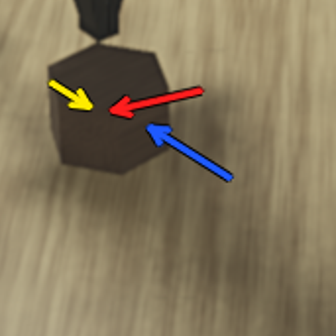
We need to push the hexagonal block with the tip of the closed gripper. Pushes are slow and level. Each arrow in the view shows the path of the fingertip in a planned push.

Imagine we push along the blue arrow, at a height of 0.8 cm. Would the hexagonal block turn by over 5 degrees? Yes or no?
Yes
